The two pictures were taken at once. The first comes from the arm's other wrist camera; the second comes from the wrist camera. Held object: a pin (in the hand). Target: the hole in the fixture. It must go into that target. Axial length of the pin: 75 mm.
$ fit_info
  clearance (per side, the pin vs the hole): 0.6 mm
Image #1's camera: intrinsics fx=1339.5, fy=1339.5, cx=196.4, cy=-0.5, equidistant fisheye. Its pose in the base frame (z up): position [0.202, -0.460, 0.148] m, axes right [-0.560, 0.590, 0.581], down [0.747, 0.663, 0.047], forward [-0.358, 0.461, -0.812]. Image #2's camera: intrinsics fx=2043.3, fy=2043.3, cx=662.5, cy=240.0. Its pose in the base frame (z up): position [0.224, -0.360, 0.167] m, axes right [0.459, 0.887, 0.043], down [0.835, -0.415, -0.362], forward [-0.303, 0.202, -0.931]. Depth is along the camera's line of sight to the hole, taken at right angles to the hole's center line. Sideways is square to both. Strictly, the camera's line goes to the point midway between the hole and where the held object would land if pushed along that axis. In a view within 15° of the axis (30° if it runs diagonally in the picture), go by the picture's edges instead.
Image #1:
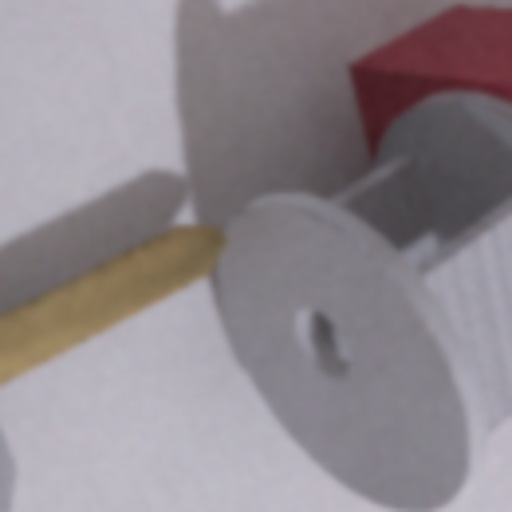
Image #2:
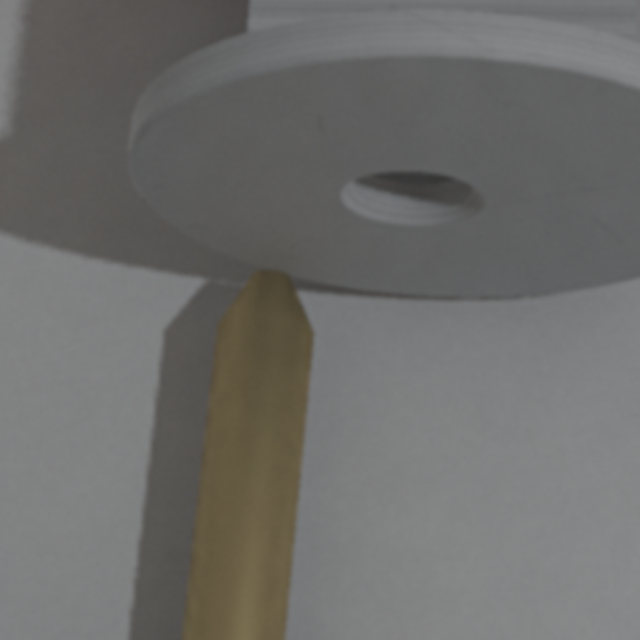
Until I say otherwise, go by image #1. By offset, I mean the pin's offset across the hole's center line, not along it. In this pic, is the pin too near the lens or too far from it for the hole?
Too far
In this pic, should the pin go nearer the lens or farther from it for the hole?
Nearer
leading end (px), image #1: (219, 235)
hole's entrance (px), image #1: (323, 344)
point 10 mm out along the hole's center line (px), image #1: (265, 384)
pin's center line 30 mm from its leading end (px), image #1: (30, 334)
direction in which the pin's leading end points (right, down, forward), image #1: [0.78, -0.33, 0.53]
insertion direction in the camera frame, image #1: [0.77, -0.36, 0.53]
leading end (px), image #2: (271, 275)
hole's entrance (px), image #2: (412, 199)
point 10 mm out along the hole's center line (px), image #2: (407, 325)
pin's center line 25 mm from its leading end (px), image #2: (240, 576)
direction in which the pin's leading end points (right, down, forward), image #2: [0.03, -0.94, 0.35]
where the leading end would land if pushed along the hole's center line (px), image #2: (271, 273)
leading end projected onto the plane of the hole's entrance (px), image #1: (220, 235)
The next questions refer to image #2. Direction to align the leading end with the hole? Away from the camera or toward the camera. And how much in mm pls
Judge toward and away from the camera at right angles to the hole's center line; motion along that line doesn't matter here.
toward, 17.9 mm
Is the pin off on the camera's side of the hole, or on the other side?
the other side
